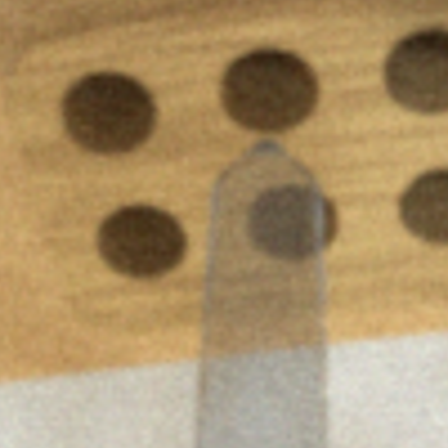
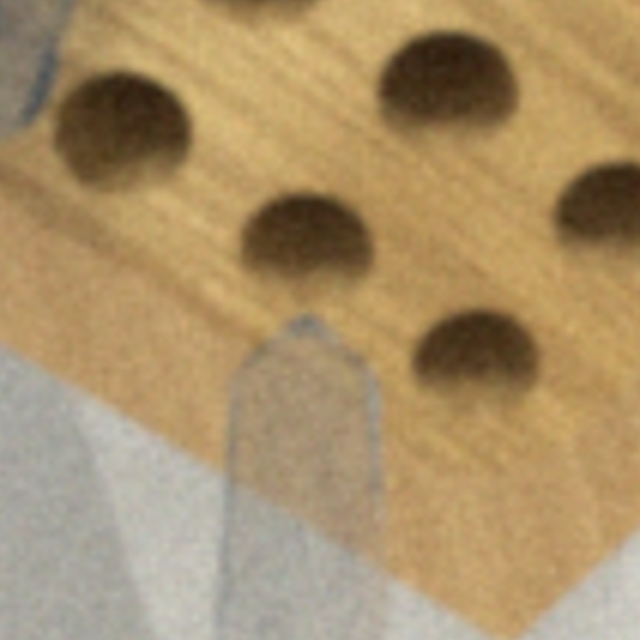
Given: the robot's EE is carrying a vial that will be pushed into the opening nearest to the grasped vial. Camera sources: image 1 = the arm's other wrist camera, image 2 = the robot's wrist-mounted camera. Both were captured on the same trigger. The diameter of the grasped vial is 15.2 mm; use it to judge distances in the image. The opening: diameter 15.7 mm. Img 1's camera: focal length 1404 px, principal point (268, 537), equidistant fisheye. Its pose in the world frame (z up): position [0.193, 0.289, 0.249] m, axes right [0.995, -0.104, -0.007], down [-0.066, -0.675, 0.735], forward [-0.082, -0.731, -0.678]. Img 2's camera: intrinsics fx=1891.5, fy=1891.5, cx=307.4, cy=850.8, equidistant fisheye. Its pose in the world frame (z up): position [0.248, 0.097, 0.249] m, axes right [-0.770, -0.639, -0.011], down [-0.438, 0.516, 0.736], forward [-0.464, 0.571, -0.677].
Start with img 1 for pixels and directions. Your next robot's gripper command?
It's lined up and straight, so slide it straight in.
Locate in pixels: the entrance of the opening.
(268, 91)
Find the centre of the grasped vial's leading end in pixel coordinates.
(267, 149)
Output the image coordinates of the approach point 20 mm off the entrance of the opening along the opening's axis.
(267, 158)
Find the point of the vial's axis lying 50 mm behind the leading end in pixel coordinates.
(263, 371)
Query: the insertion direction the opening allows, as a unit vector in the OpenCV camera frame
[0.01, -0.74, 0.68]
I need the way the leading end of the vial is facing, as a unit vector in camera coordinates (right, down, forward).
[0.01, -0.74, 0.68]
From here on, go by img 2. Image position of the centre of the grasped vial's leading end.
(306, 328)
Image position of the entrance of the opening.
(306, 251)
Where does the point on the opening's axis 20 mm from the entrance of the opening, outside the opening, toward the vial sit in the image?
(304, 341)
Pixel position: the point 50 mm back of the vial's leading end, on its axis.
(300, 628)
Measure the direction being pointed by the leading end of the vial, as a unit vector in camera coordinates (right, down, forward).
[0.01, -0.74, 0.68]
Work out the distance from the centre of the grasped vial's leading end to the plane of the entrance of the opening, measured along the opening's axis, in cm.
1.74 cm
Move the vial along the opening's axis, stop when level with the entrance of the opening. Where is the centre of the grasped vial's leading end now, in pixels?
(307, 251)
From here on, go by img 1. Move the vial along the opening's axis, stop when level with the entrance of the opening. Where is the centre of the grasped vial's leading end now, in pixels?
(268, 91)
